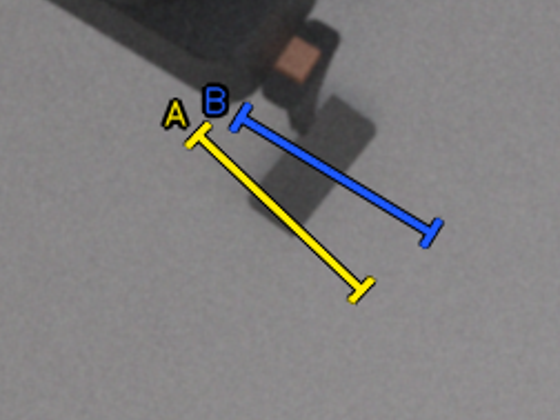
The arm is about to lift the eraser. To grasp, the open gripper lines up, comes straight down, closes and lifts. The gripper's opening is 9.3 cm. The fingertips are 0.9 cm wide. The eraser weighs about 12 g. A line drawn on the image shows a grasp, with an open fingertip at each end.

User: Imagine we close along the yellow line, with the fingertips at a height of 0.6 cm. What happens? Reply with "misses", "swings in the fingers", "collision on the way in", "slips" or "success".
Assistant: success
